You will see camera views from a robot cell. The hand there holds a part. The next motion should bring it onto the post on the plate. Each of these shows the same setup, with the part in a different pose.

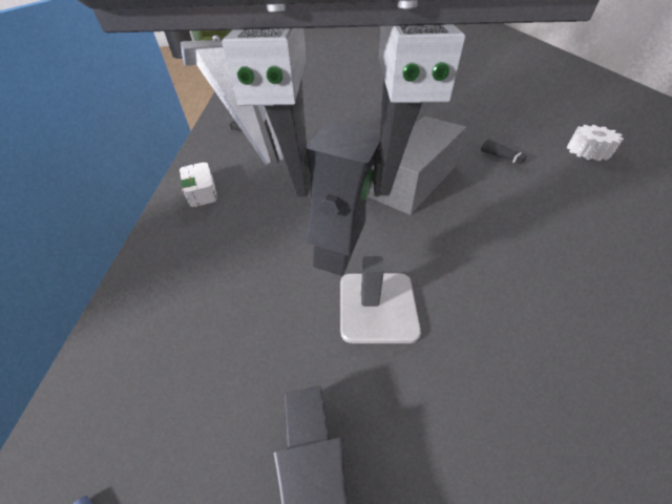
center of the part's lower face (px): [332, 260]
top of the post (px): [373, 263]
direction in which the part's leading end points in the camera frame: [-0.09, 0.70, 0.70]
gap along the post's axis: 3.0 mm

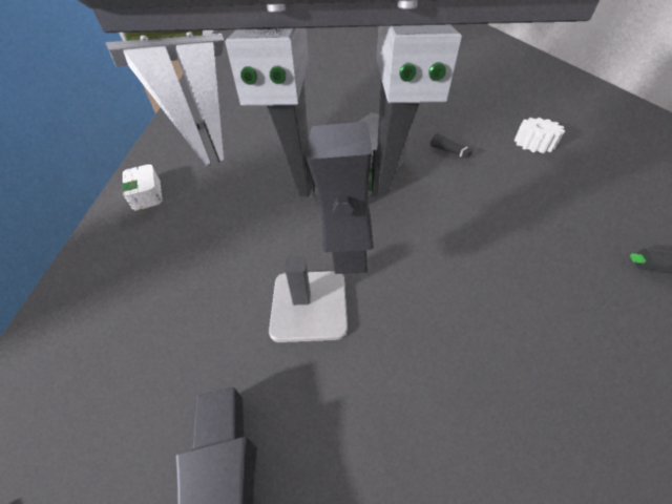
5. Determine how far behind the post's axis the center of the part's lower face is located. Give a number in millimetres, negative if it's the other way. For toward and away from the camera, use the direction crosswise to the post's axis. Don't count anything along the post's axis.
-4.9
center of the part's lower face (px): [350, 261]
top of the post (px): [295, 263]
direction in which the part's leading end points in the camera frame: [0.10, 0.72, 0.69]
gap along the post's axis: 3.2 mm

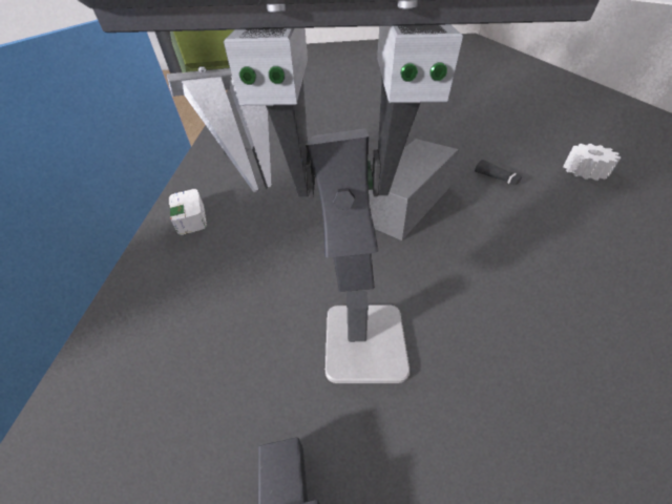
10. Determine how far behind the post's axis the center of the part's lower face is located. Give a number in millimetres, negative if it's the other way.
+2.6
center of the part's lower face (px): [356, 280]
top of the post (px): [357, 299]
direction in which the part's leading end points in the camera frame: [0.14, 0.89, 0.44]
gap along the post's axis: 12.9 mm

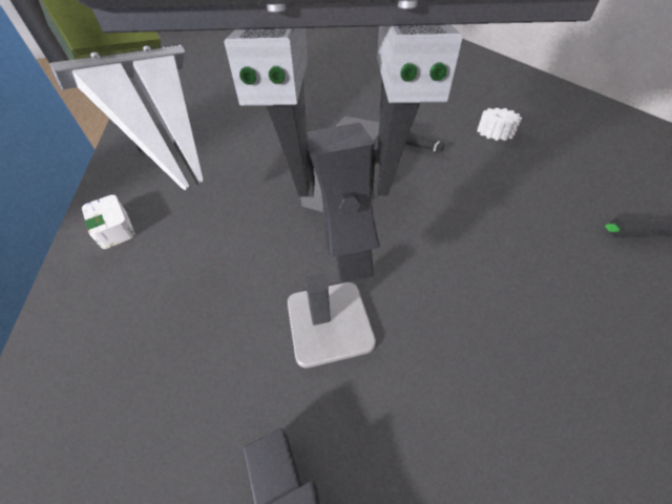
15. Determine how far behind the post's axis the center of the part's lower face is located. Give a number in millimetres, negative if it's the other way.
+5.4
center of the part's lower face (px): [354, 268]
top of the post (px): [316, 283]
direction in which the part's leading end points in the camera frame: [0.13, 0.79, 0.61]
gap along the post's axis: 4.5 mm

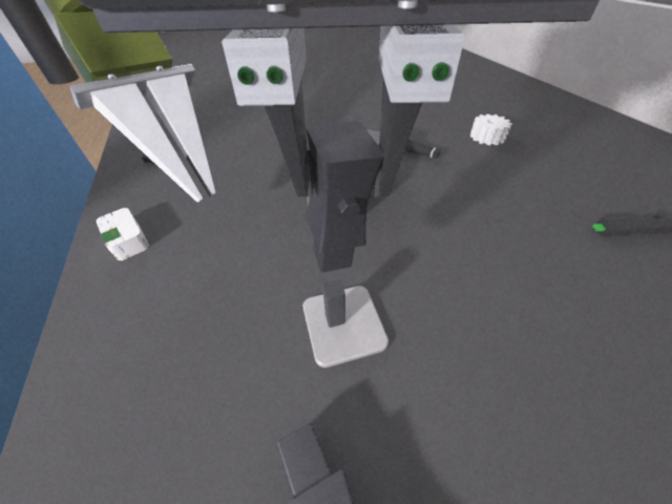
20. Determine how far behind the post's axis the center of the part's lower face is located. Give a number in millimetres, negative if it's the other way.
+9.1
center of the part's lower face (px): [332, 257]
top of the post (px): [333, 288]
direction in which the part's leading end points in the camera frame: [-0.07, 0.68, 0.73]
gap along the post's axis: 17.7 mm

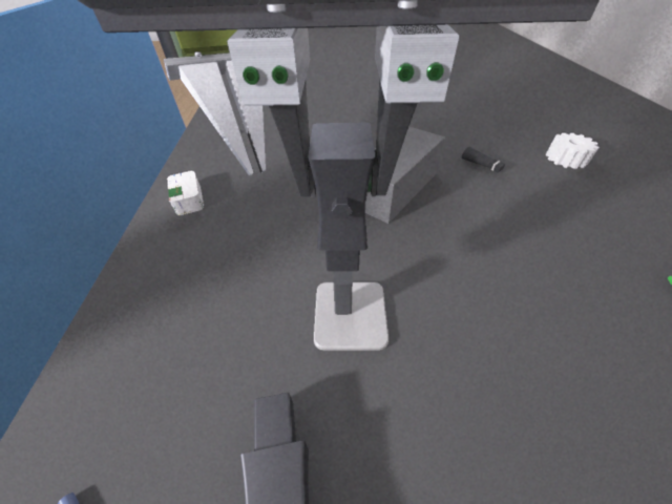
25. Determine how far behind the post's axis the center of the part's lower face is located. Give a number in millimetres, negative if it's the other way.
0.0
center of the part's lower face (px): [342, 259]
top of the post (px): [342, 276]
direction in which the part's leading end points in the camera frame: [0.02, 0.69, 0.72]
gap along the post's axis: 16.5 mm

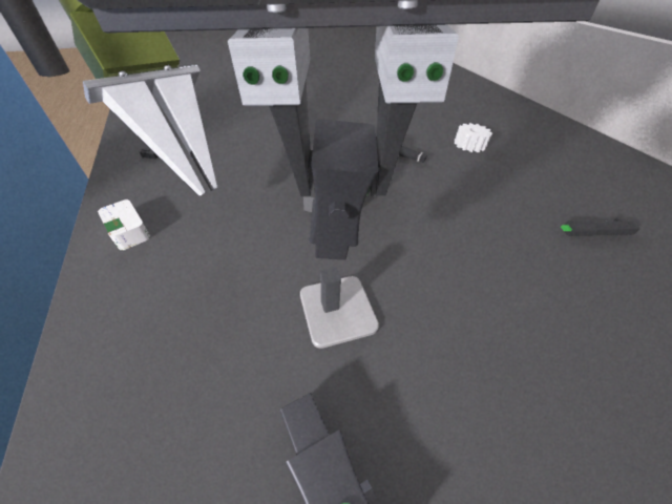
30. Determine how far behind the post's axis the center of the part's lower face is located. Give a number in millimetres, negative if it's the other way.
-0.1
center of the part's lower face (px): [331, 246]
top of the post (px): [330, 275]
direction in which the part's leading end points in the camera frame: [-0.09, 0.55, 0.83]
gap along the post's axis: 28.1 mm

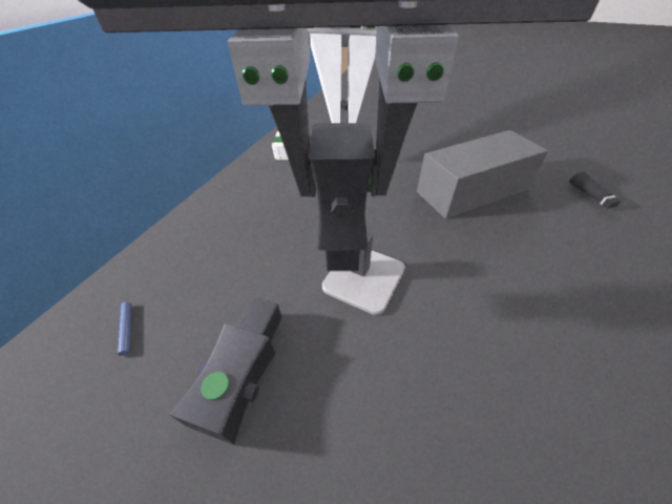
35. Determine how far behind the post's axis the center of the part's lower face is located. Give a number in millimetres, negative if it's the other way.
-31.4
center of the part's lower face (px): [342, 259]
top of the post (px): [362, 235]
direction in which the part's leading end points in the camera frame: [0.02, 0.69, 0.72]
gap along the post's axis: 11.6 mm
